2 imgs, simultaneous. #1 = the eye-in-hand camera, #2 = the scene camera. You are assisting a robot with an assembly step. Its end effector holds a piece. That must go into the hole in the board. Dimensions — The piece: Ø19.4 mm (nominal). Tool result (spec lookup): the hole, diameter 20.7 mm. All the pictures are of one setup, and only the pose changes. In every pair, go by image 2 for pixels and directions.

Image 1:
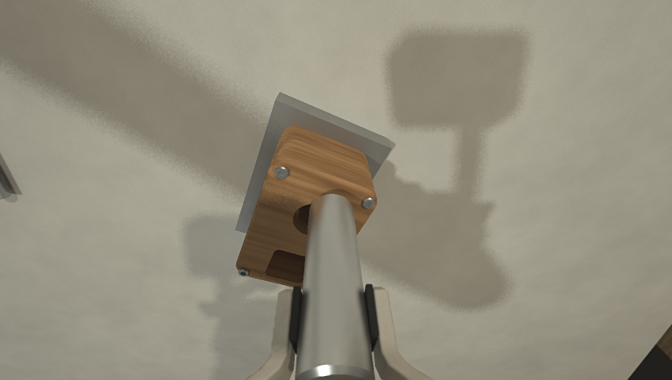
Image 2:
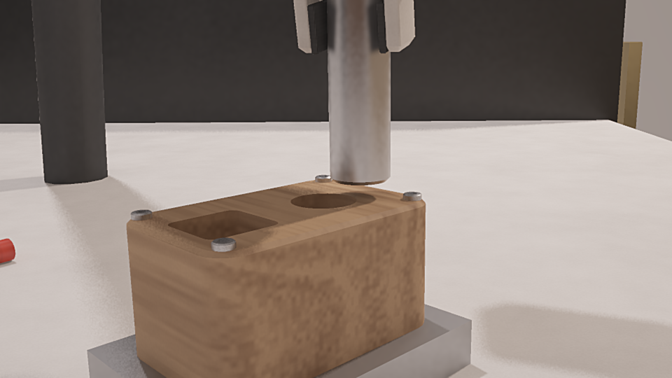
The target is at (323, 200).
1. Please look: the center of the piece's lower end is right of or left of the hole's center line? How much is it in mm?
right, 12 mm
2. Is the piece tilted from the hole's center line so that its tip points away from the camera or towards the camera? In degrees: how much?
0°
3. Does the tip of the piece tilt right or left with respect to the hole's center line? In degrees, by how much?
0°
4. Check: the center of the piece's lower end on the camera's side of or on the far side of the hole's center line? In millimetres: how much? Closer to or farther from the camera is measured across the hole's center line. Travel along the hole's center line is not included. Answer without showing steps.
far side, 7 mm
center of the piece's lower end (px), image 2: (360, 180)

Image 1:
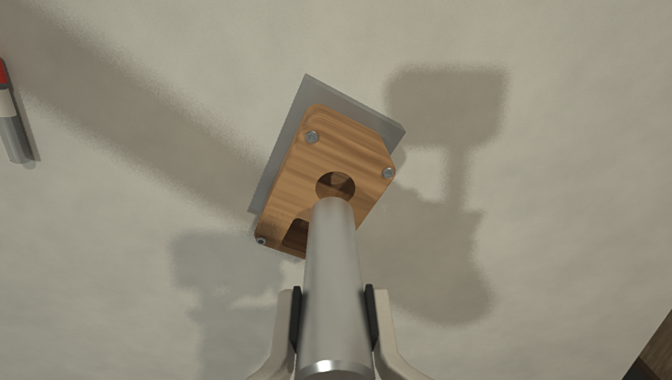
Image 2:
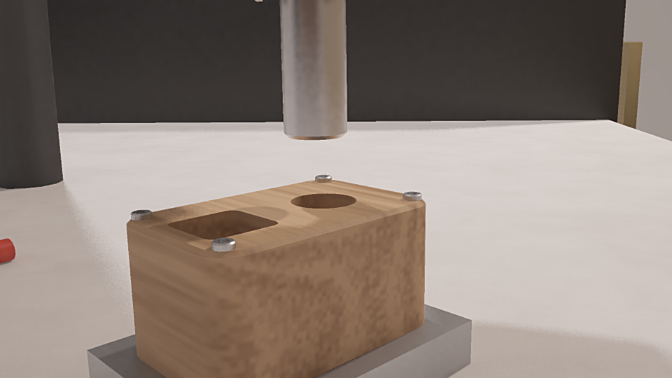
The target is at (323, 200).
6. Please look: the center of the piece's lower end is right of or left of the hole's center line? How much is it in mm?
left, 2 mm
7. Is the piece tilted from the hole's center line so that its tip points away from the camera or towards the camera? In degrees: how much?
0°
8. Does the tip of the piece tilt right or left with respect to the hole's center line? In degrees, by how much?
0°
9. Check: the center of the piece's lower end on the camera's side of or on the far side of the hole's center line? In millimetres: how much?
far side, 1 mm
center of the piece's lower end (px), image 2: (315, 136)

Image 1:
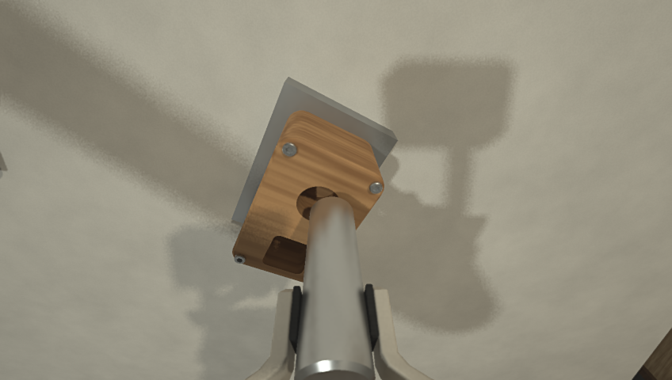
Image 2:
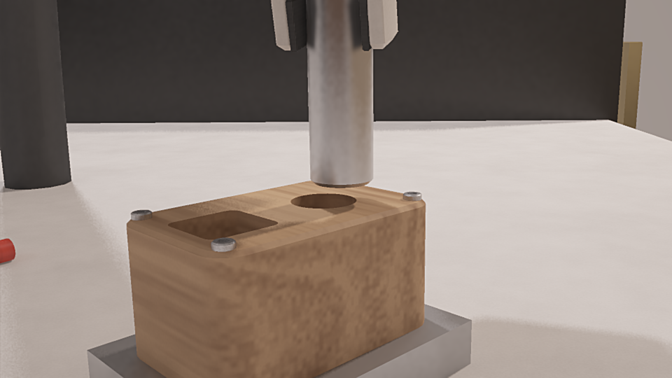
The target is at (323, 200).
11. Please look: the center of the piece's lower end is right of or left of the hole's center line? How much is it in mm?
right, 6 mm
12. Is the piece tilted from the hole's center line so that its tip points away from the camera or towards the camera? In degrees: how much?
0°
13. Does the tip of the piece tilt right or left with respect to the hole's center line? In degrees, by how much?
0°
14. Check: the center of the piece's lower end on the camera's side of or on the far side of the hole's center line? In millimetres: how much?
camera's side, 2 mm
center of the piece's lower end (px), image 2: (341, 182)

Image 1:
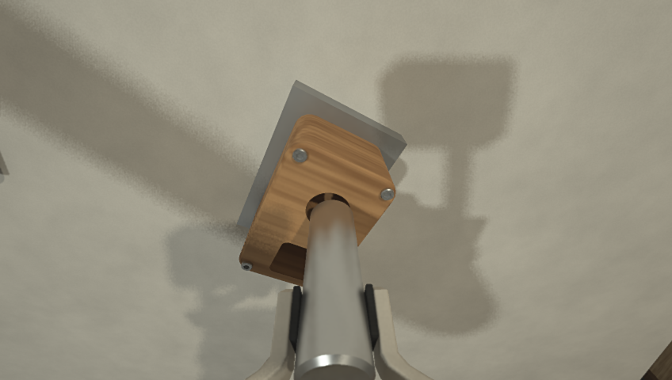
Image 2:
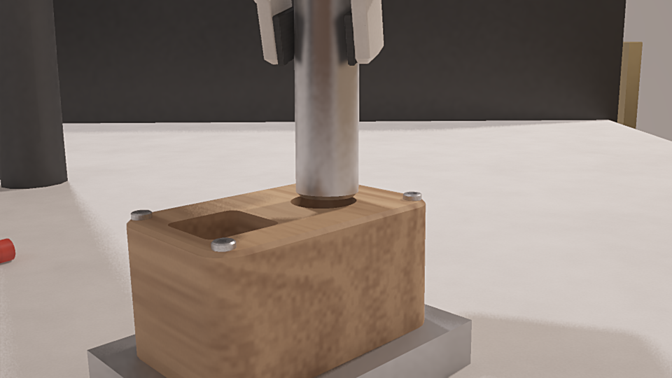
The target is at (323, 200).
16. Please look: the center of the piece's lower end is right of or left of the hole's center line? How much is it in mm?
right, 1 mm
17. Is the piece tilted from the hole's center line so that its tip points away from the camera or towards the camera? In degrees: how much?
towards, 3°
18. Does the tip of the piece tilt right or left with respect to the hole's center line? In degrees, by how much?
left, 1°
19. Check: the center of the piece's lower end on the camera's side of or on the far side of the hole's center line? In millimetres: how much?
camera's side, 2 mm
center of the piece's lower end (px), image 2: (327, 195)

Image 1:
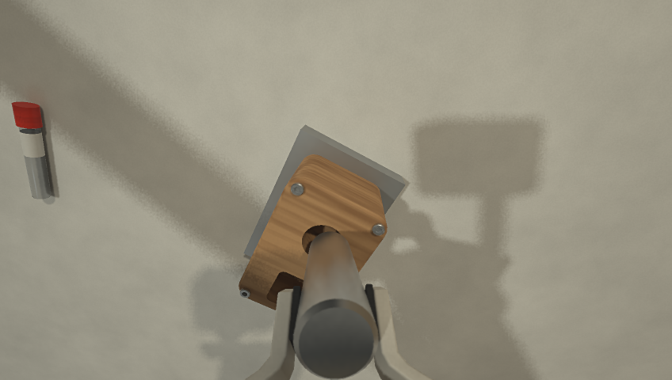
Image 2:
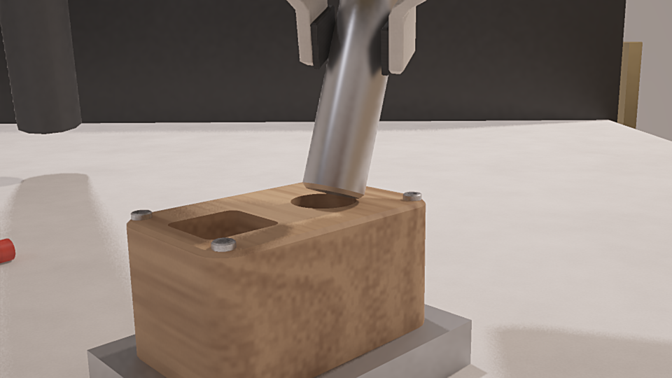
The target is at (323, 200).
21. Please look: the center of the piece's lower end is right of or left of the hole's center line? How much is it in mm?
right, 3 mm
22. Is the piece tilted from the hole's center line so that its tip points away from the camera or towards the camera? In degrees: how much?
towards, 16°
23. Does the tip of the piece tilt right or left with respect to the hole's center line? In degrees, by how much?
left, 13°
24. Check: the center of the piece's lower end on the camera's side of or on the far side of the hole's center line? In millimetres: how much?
camera's side, 3 mm
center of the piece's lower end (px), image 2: (332, 193)
